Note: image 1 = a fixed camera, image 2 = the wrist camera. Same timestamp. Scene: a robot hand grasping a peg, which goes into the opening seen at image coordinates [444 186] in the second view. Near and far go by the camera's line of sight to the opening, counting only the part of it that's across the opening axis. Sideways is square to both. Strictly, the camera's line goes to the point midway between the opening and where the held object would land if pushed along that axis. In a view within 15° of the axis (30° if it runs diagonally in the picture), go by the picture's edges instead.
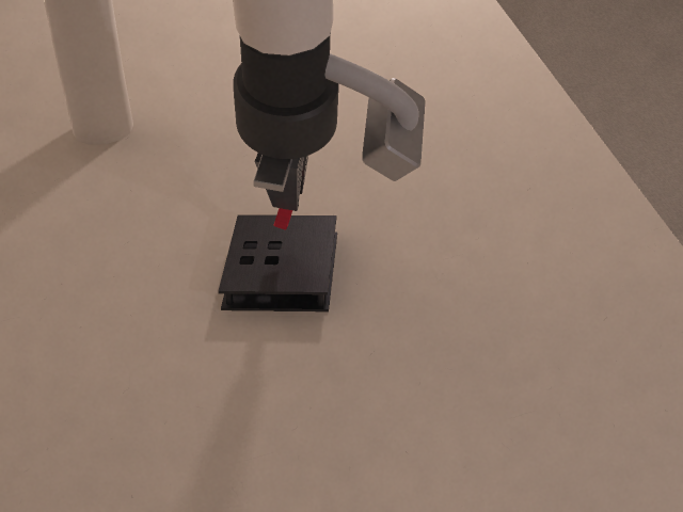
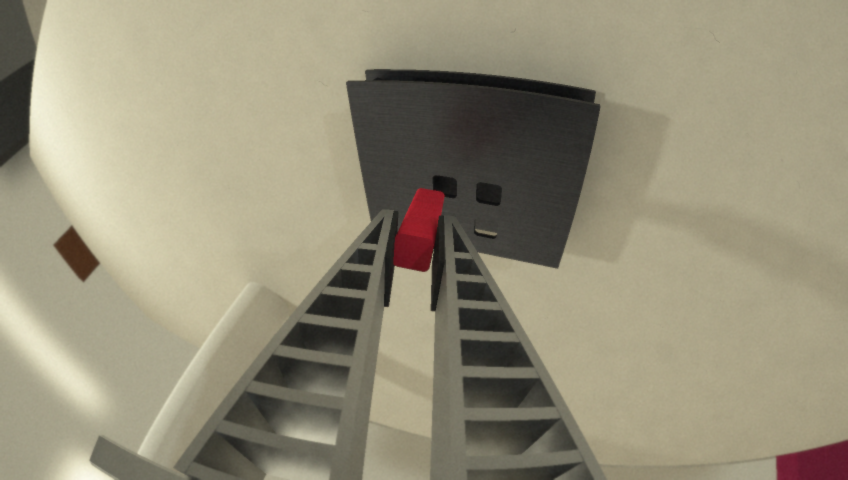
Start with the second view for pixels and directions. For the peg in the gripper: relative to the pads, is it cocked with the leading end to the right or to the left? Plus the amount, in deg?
Right, 6.4°
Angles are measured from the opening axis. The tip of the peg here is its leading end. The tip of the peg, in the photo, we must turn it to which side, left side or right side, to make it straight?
right
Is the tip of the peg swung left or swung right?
It's swung left.
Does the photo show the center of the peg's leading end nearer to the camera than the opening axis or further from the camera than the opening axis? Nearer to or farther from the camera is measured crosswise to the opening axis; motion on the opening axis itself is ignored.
Nearer
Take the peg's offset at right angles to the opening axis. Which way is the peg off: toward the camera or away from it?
Toward the camera, 6.0 mm.
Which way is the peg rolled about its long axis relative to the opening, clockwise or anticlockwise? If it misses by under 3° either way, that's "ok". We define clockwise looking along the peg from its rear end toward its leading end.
Clockwise
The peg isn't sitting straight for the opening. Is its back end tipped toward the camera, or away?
Toward
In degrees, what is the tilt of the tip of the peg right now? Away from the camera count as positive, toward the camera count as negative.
+21.0°
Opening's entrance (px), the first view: (274, 245)
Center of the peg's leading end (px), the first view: (281, 223)
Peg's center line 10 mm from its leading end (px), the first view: (284, 214)
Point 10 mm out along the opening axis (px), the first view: (273, 233)
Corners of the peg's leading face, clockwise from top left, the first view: (276, 216), (289, 220), (286, 230), (273, 226)
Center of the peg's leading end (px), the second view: (429, 203)
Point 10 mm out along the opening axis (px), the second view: (437, 201)
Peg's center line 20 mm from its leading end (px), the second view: (421, 226)
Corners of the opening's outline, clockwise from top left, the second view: (432, 174), (456, 178), (456, 199), (433, 195)
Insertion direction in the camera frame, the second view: [0.33, -0.66, 0.67]
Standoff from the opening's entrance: 1.95 cm
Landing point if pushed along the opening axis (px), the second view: (445, 173)
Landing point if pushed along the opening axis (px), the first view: (283, 245)
